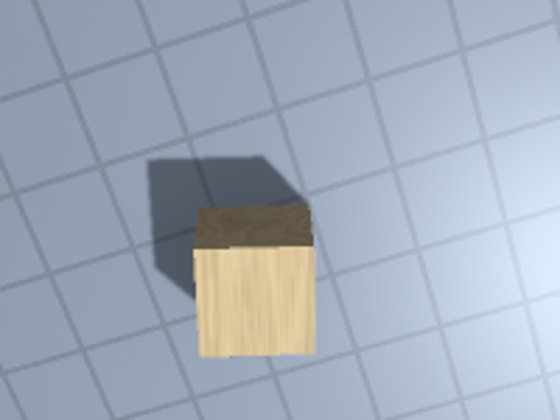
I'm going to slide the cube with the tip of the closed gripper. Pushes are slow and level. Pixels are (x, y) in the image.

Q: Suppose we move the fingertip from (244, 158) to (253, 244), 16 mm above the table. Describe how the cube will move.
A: It slides along with almost no turn.
